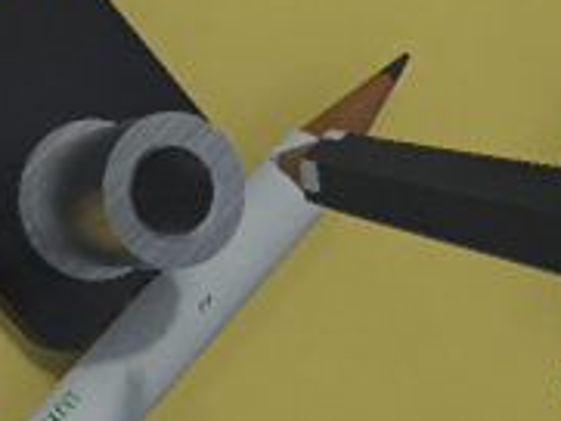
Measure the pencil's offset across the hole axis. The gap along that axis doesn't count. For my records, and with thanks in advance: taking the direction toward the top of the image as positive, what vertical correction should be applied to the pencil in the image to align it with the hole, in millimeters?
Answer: -2.5 mm
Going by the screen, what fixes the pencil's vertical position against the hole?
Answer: Bring it lower
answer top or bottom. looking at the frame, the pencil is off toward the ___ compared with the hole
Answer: top
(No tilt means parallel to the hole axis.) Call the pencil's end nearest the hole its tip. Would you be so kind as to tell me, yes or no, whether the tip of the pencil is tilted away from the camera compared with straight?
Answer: Yes
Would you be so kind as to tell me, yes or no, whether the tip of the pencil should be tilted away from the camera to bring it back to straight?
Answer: No
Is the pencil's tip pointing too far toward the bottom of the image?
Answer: No
